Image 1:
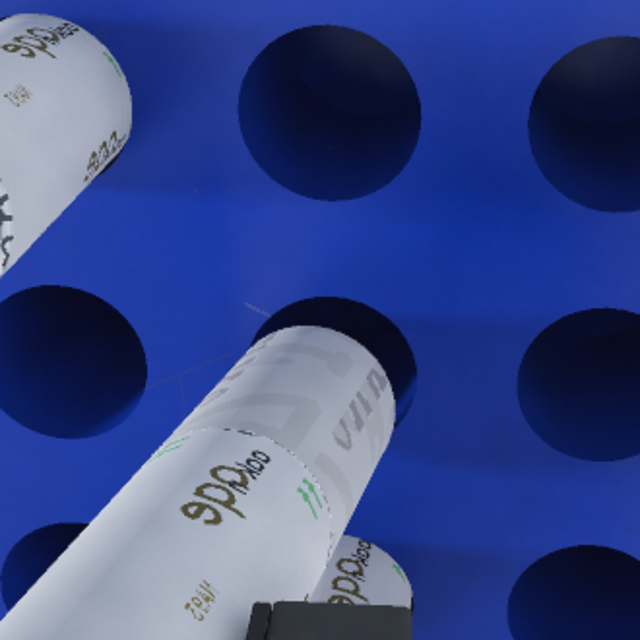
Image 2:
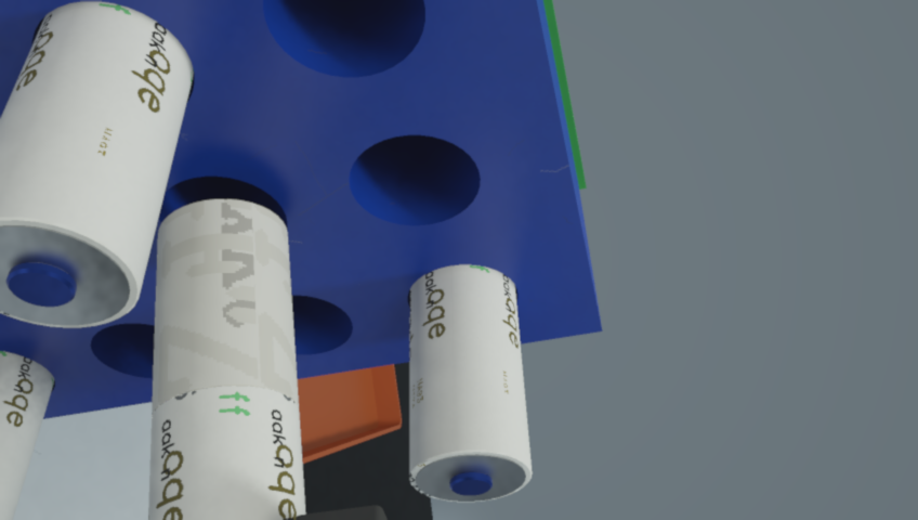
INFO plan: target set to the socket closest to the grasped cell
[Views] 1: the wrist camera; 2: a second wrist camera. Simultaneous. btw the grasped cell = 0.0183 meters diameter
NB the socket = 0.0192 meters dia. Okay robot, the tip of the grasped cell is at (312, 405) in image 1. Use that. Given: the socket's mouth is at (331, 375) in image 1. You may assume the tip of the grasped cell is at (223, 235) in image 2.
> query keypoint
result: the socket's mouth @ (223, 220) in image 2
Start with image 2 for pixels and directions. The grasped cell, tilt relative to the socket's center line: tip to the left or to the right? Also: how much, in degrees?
left, 9°
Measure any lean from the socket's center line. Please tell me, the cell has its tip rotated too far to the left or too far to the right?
Too far to the left.
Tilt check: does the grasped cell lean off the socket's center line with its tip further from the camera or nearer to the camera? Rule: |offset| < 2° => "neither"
nearer
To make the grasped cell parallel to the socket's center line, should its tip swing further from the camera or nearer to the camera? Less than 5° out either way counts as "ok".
ok
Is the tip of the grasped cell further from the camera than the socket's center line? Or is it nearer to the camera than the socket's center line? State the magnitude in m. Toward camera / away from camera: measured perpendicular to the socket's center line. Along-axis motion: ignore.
nearer, 0.002 m
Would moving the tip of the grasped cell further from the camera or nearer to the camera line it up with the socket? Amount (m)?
further, 0.002 m
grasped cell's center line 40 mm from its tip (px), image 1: (184, 590)
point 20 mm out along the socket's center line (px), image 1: (302, 471)
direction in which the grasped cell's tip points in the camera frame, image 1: [0.12, -0.20, 0.97]
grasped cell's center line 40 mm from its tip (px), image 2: (228, 502)
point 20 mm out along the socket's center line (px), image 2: (203, 330)
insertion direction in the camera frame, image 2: [-0.03, -0.79, 0.62]
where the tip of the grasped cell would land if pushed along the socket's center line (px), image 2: (228, 212)
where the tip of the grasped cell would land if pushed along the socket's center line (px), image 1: (319, 385)
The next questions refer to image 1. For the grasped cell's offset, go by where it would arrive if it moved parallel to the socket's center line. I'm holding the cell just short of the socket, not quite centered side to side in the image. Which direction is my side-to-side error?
Leftward.
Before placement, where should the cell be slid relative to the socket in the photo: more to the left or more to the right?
It should be slid more to the right.
